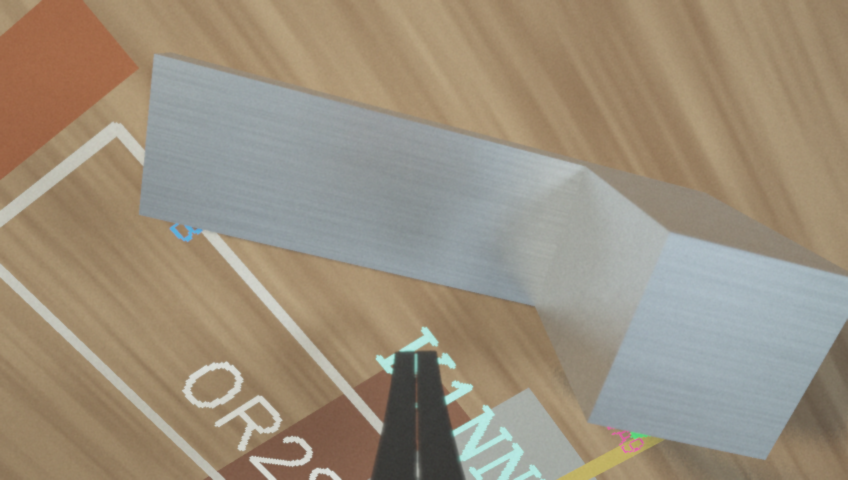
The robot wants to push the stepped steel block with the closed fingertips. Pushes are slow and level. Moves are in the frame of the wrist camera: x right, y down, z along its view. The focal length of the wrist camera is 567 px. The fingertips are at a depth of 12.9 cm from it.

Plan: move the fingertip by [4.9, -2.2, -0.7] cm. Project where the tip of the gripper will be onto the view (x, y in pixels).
[642, 264]

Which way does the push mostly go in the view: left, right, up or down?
right

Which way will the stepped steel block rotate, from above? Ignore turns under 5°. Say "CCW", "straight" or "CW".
straight
